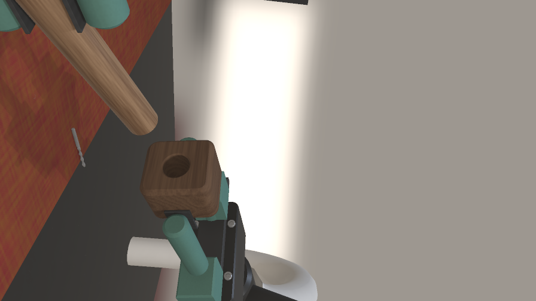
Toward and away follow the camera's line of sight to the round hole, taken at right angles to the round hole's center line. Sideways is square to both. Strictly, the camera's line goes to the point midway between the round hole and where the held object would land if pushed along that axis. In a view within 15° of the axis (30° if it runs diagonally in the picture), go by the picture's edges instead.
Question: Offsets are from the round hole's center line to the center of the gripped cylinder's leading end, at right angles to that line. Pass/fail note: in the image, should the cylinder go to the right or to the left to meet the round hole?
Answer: To the right
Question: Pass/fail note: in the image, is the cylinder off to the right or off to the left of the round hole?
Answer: Off to the left
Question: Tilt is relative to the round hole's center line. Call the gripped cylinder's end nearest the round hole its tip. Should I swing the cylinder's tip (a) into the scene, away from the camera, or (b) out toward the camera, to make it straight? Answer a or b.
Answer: b
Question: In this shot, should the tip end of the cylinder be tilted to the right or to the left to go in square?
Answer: It should be tilted to the left.
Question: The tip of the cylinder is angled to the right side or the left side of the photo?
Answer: It is angled to the right side.
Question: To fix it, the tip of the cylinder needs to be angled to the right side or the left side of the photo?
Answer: It needs to be angled to the left side.
